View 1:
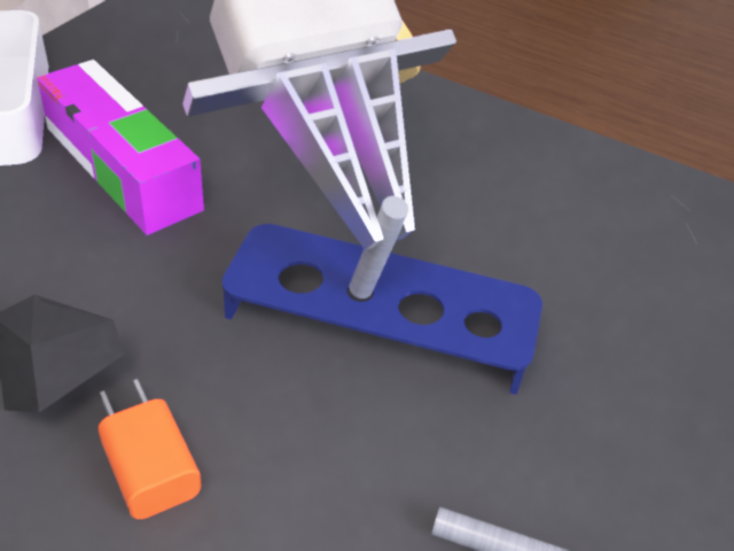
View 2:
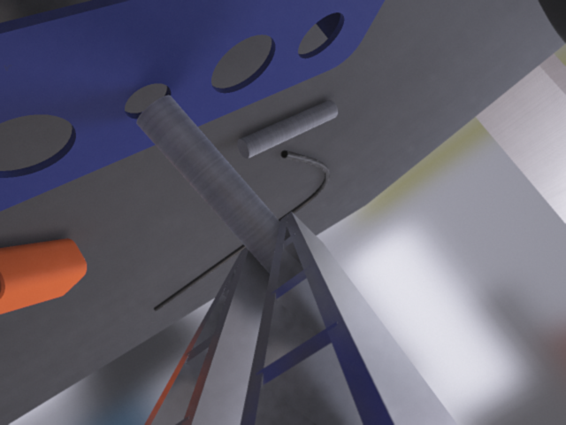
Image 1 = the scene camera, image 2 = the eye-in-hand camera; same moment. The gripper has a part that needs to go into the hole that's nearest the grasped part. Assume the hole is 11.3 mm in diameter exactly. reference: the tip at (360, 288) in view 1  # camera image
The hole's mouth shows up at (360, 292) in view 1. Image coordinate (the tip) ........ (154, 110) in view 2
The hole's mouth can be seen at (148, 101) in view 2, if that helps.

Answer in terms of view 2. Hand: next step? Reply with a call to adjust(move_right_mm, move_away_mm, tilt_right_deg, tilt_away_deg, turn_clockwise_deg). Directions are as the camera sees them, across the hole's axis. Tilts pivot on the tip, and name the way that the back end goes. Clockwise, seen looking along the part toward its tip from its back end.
adjust(0.0, -0.1, -8, -14, 0)
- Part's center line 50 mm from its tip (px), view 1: (389, 221)
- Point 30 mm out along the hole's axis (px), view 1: (366, 238)
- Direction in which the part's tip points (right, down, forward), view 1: [-0.22, 0.50, 0.84]
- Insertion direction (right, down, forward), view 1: [-0.08, 0.71, 0.70]
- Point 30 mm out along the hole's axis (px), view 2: (220, 209)
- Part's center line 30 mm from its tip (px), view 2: (243, 211)
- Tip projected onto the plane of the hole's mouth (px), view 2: (148, 102)
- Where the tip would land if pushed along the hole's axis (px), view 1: (360, 292)
